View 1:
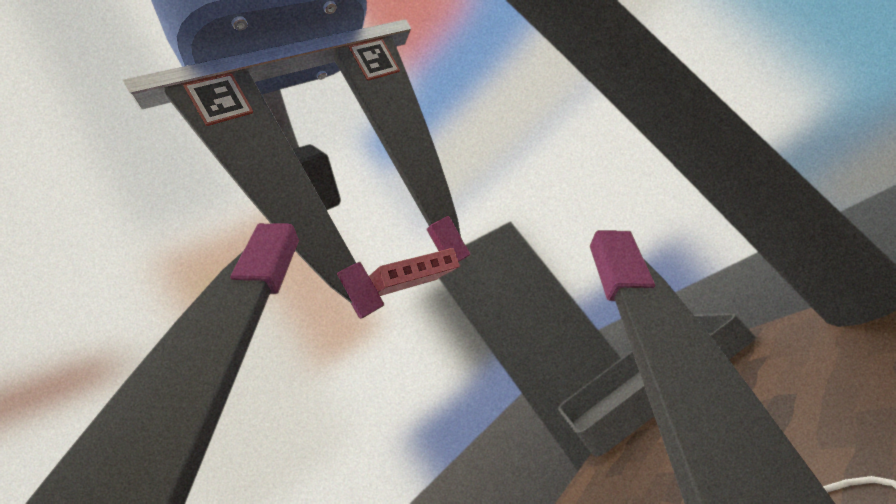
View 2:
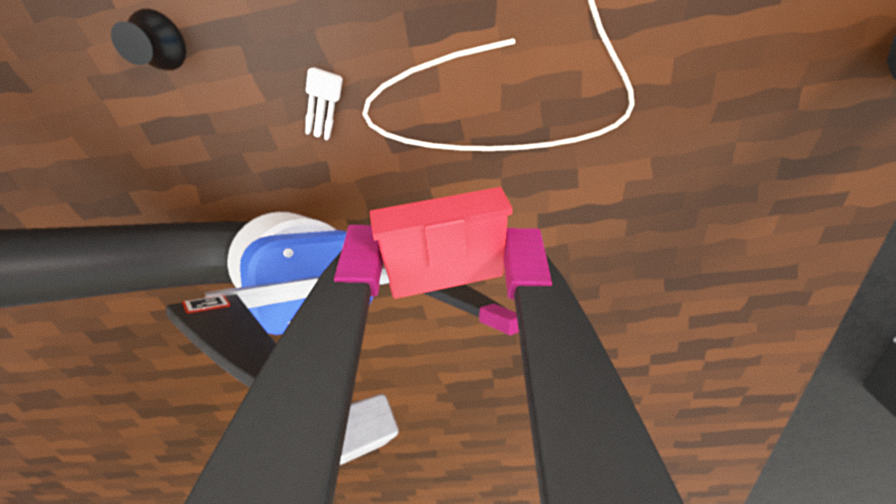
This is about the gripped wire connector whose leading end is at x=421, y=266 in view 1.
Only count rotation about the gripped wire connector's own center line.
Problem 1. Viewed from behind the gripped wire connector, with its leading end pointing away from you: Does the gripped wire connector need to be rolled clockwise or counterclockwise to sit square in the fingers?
Clockwise
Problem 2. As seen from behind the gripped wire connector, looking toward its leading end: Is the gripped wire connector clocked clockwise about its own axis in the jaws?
No
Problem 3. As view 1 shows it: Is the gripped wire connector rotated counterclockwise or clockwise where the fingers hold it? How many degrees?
13 deg clockwise
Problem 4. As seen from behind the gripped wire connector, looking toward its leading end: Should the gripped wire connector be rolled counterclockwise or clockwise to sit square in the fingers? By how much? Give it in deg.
13 deg clockwise
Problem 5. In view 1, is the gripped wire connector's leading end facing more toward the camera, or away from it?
Toward
